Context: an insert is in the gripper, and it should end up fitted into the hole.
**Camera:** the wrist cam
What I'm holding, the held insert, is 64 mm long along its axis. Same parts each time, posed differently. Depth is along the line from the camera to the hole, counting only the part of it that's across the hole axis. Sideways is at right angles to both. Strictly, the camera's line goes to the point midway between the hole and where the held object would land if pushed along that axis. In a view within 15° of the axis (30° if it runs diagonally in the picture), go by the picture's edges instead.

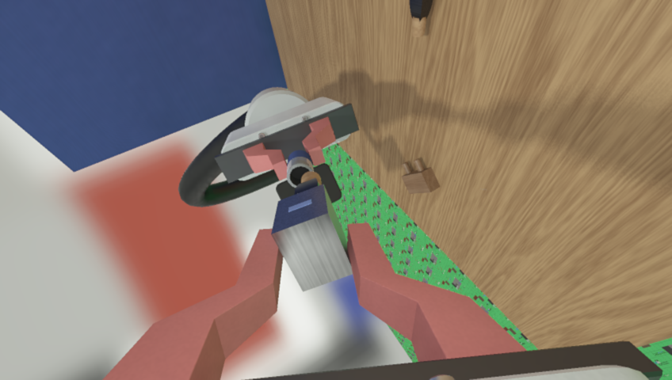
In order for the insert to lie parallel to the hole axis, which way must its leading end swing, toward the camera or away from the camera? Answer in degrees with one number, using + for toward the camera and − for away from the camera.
2

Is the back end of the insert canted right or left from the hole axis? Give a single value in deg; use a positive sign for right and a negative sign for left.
-2

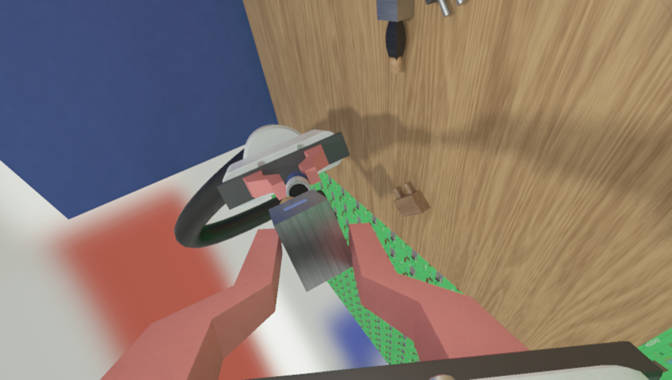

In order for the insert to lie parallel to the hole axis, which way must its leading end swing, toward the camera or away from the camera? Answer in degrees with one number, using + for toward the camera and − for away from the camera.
7

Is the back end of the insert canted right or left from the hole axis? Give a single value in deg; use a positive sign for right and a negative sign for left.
7

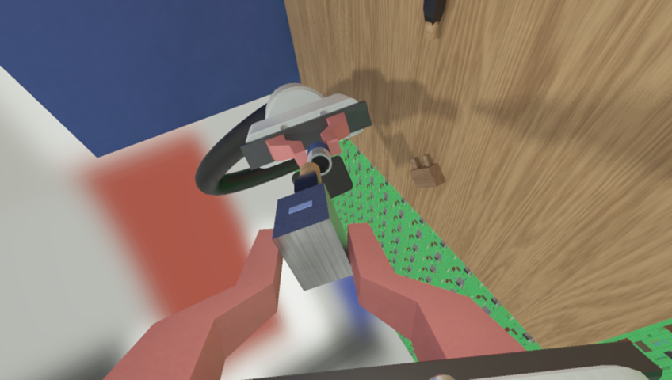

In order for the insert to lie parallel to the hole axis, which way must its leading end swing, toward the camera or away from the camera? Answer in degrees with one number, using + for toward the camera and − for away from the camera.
-3

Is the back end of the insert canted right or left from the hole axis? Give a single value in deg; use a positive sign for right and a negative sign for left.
0

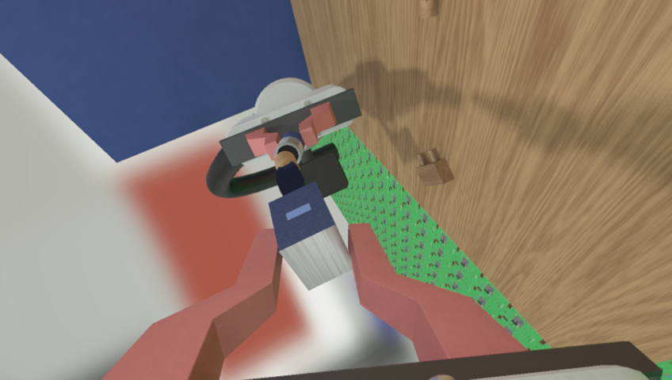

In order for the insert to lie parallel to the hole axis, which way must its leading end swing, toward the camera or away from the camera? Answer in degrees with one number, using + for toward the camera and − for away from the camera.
-3

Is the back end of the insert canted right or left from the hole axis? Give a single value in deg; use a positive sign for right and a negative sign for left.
21

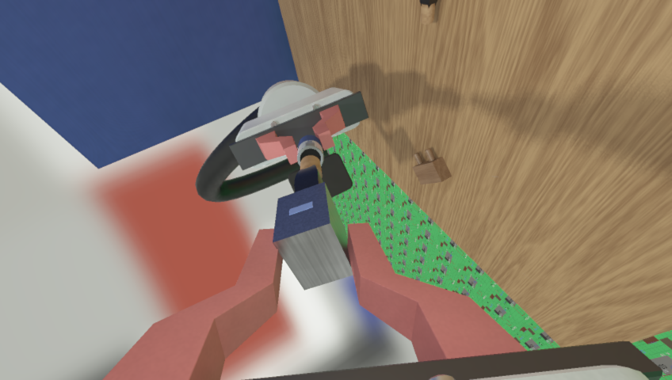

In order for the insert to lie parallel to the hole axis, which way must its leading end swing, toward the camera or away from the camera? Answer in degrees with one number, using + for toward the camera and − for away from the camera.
-8

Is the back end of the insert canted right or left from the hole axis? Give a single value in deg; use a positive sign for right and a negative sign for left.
1

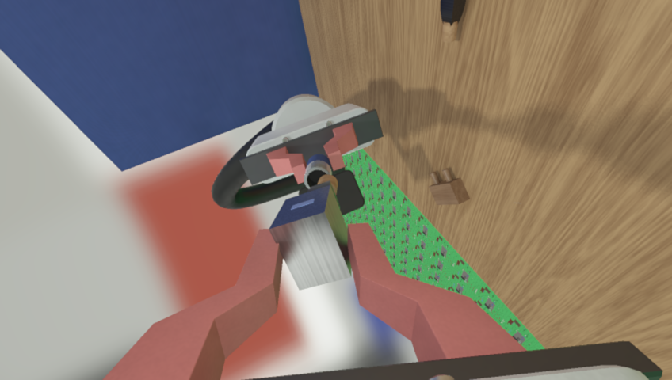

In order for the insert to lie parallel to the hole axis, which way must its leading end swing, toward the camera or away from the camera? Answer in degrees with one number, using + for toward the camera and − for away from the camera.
2

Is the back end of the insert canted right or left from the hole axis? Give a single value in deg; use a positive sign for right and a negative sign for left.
-5

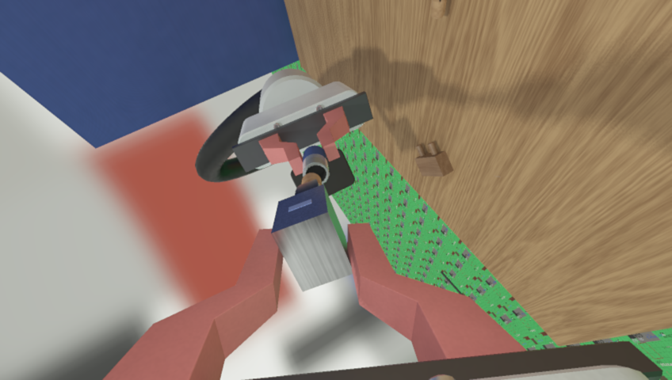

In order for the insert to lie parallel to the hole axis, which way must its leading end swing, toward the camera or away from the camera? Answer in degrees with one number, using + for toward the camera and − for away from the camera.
9

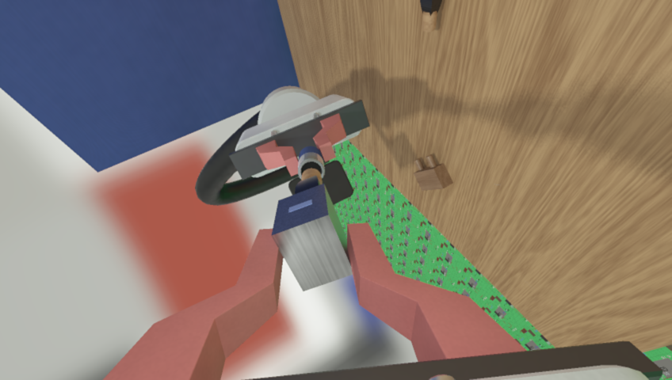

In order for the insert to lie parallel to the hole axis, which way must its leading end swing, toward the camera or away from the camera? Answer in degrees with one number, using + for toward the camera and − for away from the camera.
0

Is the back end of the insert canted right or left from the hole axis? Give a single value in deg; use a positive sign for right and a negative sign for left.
0
